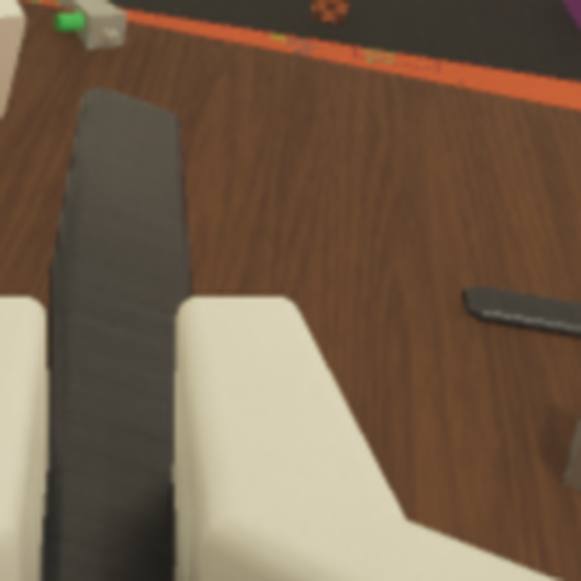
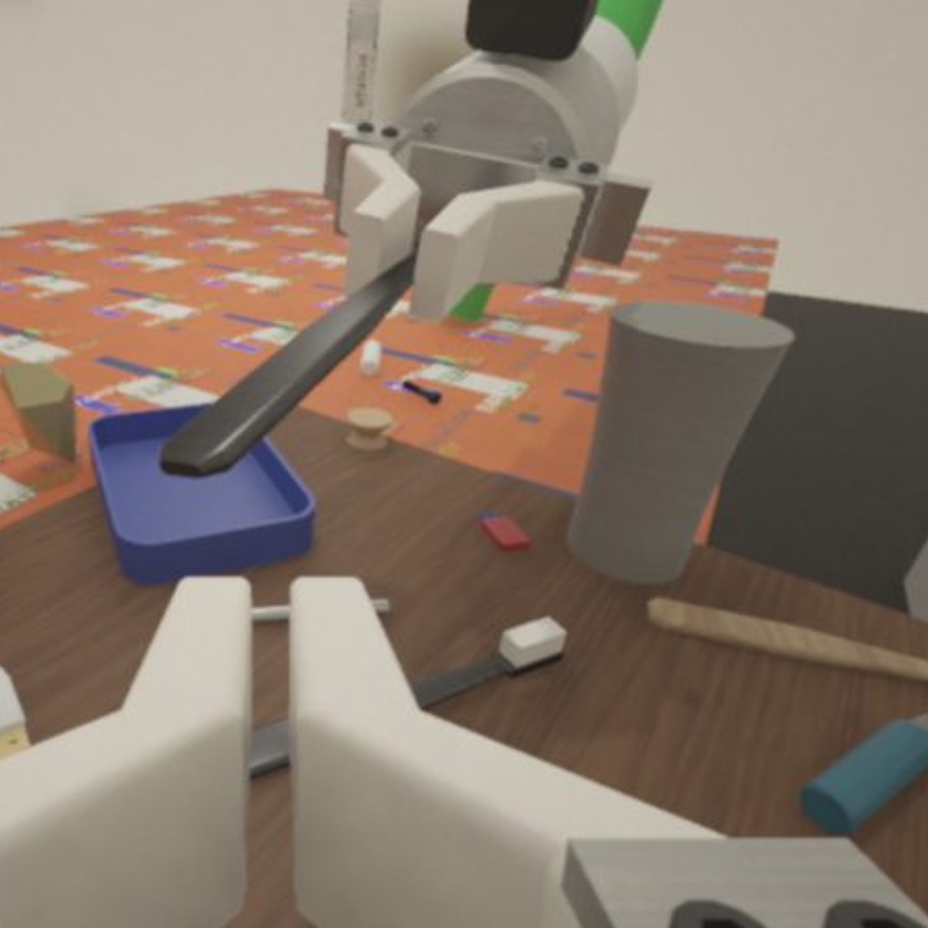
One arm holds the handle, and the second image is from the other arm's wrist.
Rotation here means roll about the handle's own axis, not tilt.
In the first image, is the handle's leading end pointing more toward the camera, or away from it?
away
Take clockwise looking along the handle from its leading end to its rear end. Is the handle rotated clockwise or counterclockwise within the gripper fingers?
counterclockwise
